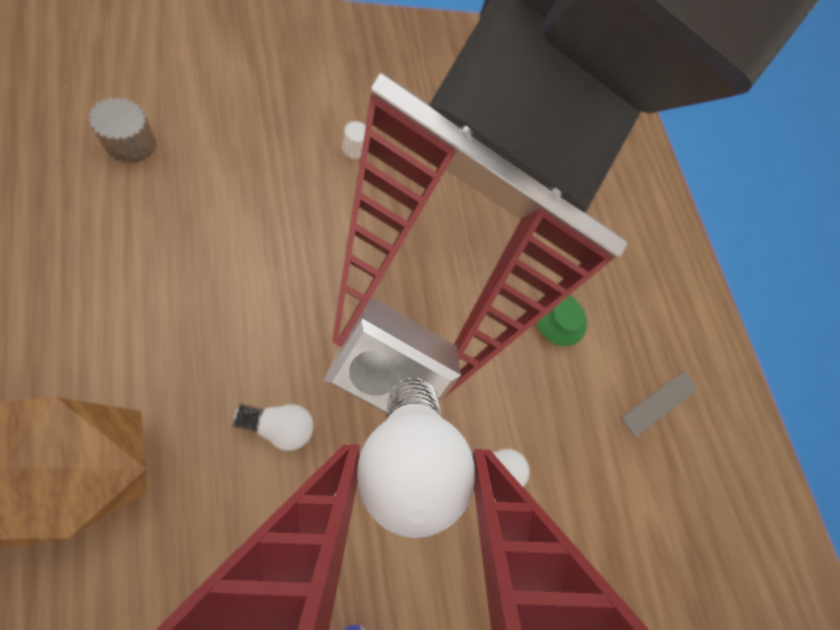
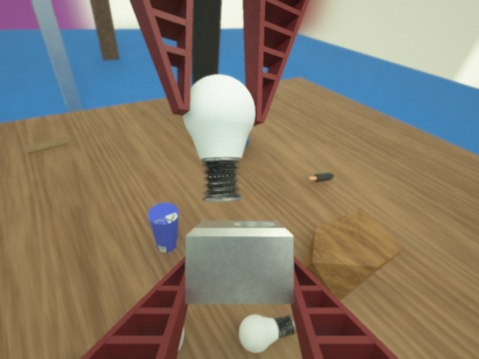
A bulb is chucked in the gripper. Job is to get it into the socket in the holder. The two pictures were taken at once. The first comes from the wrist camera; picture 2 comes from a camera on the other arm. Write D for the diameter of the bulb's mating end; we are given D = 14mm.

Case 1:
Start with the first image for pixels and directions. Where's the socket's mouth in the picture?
(374, 373)
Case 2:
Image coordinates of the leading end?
(413, 399)
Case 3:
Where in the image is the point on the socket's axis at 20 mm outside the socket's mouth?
(365, 412)
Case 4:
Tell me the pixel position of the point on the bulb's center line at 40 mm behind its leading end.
(417, 510)
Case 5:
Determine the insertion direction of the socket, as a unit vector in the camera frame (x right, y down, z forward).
[0.02, -0.35, 0.94]
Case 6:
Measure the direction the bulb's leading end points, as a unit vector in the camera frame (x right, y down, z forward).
[-0.03, -0.34, 0.94]
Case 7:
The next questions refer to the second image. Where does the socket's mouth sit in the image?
(254, 223)
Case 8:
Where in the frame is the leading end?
(222, 199)
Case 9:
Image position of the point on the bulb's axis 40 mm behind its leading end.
(218, 82)
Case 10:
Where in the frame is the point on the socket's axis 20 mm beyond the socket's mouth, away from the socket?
(254, 167)
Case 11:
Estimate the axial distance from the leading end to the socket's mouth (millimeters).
8.6 mm
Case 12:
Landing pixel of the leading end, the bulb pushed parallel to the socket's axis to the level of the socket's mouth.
(222, 225)
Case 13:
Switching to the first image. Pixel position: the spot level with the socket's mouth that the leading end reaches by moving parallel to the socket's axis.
(414, 383)
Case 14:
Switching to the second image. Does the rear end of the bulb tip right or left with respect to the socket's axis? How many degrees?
Left, 2 deg
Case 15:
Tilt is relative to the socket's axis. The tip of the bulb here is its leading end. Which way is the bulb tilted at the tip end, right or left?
Right
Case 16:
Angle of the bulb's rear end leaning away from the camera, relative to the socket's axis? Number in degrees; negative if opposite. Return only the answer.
-2
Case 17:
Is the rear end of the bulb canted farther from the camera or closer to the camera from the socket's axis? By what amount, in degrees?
Closer, 2 deg
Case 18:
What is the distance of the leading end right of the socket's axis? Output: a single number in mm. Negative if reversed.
-11.2
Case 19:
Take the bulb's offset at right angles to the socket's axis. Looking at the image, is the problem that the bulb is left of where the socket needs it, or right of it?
It's left of it.
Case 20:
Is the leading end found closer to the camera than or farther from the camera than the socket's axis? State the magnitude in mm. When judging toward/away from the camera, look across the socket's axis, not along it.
Closer, 3.2 mm
